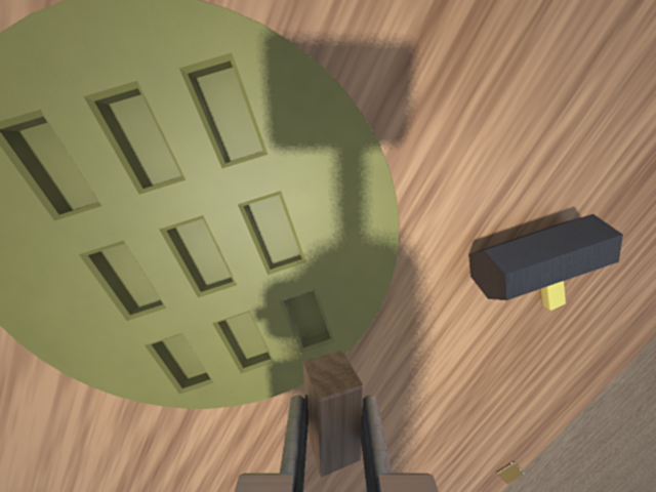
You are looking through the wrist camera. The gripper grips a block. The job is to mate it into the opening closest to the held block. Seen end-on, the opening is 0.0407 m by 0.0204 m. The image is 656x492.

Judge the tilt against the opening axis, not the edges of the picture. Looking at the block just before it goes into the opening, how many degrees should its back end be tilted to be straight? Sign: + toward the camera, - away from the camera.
-3°
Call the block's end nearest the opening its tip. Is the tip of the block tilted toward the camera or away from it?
away
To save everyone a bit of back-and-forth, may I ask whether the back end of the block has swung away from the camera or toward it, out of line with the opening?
Toward
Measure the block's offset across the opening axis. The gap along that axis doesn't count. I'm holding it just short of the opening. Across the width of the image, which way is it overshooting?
To the right.
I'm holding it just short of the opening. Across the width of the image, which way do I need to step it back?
To the left.
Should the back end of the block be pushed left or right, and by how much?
Left, 13°
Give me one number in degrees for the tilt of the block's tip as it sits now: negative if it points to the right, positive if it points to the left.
+13°
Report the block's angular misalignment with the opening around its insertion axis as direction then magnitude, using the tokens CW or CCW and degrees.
CW 16
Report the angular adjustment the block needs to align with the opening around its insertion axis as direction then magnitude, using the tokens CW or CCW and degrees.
CCW 16
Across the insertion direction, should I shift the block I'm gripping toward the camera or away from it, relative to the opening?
I should shift it away from the camera.
